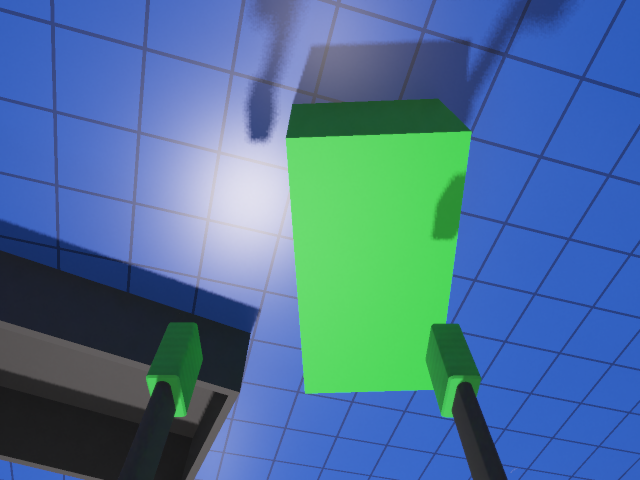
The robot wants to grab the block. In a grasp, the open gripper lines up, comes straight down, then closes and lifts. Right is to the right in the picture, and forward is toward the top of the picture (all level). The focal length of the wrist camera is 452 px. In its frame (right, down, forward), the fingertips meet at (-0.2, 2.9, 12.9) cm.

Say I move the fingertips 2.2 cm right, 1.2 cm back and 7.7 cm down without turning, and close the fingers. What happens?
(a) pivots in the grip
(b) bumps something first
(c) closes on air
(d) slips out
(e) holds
e

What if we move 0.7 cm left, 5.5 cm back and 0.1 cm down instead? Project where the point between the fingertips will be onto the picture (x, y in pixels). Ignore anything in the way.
(294, 458)

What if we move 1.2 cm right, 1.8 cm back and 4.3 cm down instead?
(345, 299)

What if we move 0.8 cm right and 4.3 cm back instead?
(338, 438)

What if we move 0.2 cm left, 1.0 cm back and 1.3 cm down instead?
(309, 335)
